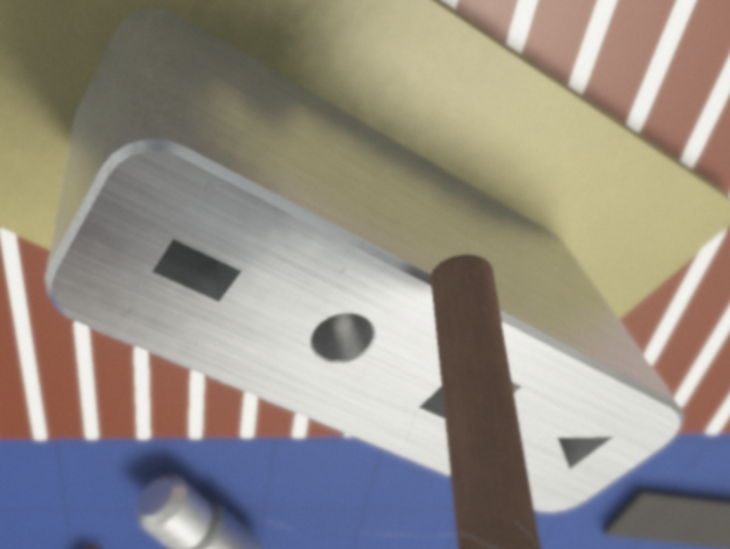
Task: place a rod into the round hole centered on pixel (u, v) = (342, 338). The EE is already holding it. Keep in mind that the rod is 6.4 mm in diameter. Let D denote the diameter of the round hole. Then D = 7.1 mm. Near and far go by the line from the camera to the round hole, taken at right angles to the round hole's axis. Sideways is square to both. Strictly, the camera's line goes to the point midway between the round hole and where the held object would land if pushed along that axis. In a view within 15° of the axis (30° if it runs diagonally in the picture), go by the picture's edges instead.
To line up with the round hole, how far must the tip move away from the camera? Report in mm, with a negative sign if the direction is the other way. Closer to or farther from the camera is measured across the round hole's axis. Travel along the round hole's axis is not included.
3
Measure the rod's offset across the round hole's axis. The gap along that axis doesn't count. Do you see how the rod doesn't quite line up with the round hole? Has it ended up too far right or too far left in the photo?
It's ended up too far right.
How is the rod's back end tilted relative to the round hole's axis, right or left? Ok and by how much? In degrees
Left, 12°
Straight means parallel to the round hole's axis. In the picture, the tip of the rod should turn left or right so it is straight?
left
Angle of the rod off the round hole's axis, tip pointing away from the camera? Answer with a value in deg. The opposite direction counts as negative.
-6
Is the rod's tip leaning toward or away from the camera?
It's leaning toward the camera.
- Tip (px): (461, 276)
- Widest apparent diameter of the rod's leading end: 64 px
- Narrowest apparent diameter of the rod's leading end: 41 px
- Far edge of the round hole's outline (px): (352, 359)
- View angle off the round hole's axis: 41°
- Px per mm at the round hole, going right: 8.8
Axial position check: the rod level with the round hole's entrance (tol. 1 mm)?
Yes
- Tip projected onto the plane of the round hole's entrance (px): (459, 271)
